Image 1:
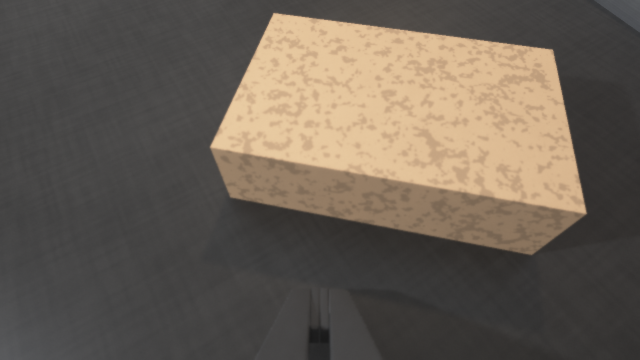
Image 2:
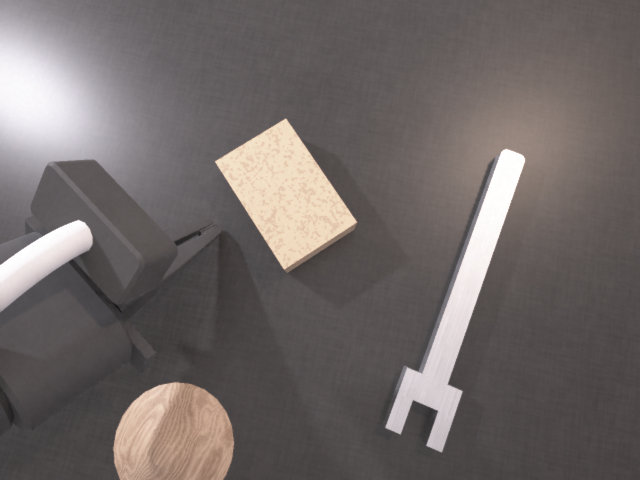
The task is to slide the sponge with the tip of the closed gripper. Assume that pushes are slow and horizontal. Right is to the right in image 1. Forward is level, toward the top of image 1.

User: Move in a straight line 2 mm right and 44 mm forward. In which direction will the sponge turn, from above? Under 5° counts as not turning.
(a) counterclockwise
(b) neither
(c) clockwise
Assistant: c

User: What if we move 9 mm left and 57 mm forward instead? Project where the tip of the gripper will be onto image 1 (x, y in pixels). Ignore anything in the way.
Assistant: (294, 123)
